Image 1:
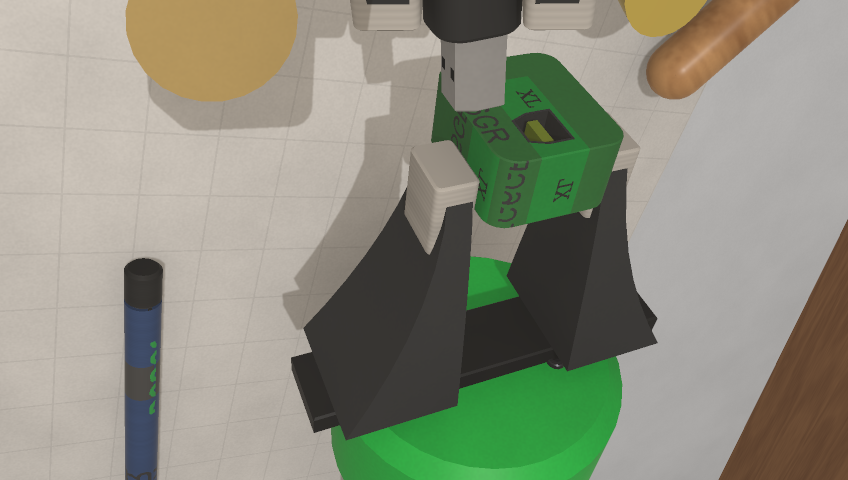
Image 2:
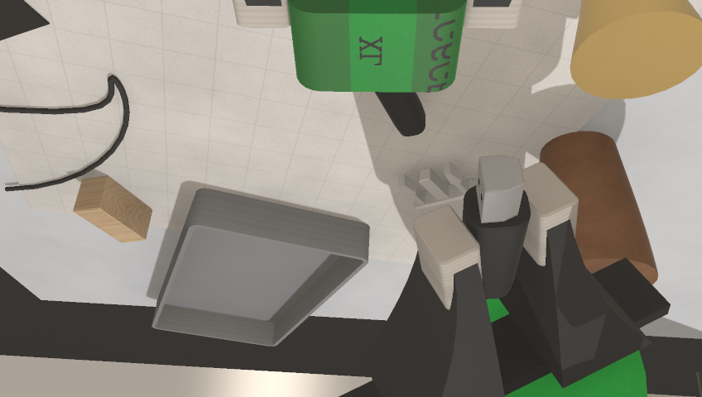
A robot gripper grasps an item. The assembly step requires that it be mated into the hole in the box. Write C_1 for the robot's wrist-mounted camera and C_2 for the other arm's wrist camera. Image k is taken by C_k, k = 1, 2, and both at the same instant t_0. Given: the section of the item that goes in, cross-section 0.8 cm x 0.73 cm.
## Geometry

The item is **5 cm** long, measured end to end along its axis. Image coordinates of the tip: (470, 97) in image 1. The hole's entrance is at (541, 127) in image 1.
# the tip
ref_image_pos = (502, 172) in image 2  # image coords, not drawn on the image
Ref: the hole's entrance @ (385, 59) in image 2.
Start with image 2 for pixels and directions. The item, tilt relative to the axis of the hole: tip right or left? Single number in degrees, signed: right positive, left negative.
-4
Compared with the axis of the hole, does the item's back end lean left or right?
right
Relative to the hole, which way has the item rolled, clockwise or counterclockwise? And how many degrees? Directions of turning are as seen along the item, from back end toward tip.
clockwise, 3°
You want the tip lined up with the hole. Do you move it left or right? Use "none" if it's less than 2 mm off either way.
left
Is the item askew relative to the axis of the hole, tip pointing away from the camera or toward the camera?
toward
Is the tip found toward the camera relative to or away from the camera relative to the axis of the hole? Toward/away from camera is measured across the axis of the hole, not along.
toward
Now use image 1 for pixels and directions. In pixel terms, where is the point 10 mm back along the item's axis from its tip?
(471, 36)
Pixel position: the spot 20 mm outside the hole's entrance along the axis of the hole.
(565, 30)
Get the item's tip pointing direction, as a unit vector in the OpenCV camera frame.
[0.03, 0.74, 0.67]
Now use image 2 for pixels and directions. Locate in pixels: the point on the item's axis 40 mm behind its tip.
(487, 263)
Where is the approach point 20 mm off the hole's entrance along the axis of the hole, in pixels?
(382, 137)
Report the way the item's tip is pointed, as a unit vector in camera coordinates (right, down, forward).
[-0.12, -0.51, -0.85]
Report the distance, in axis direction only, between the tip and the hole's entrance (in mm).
17.6 mm
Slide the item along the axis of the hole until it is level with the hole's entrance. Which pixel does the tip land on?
(520, 104)
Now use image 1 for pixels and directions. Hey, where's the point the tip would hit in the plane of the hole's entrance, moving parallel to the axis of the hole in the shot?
(456, 186)
